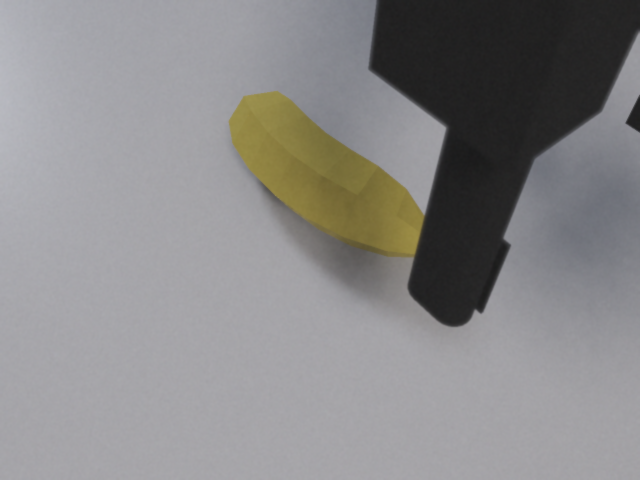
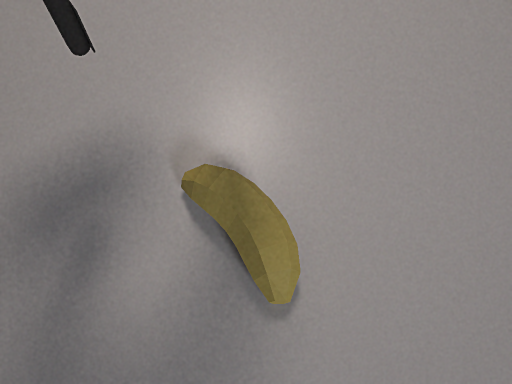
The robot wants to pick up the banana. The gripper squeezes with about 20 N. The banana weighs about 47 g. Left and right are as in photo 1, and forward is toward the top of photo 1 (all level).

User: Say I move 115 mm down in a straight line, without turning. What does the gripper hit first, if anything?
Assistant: The table
